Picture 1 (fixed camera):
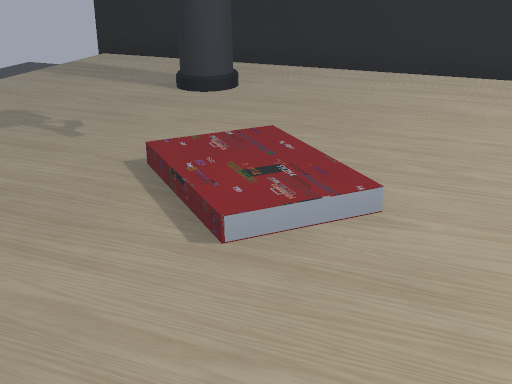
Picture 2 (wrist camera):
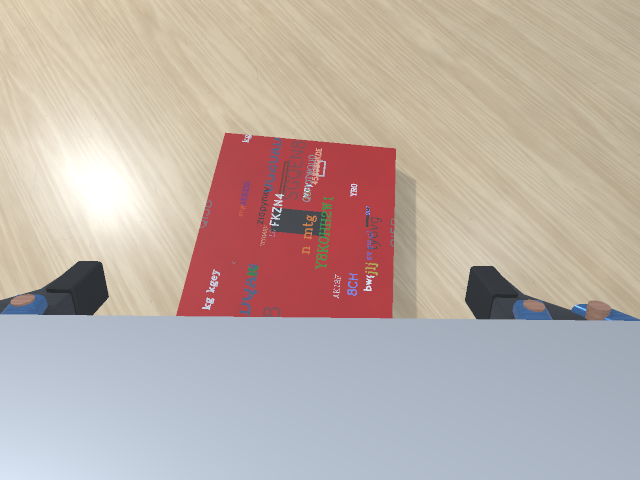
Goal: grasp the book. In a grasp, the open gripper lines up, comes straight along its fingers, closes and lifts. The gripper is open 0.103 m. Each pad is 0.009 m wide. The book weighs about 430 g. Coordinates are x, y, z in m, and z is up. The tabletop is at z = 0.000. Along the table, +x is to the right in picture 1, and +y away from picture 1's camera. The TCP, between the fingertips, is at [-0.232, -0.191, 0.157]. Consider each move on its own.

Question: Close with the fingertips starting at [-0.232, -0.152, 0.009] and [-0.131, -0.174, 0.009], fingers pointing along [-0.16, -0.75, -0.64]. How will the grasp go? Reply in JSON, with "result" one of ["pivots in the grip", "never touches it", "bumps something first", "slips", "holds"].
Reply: {"result": "slips"}

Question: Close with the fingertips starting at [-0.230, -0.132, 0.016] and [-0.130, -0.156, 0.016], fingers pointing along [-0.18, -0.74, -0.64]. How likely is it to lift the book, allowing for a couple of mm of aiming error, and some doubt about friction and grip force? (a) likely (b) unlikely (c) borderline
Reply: b

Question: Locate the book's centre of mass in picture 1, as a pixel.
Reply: [252, 173]

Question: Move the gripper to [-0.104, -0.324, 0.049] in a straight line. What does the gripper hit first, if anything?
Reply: Nothing

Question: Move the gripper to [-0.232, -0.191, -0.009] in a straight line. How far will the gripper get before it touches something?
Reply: About 0.132 m

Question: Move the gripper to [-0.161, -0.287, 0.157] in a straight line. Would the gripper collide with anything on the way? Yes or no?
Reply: No

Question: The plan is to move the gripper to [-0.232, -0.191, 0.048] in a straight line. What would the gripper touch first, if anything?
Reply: Nothing
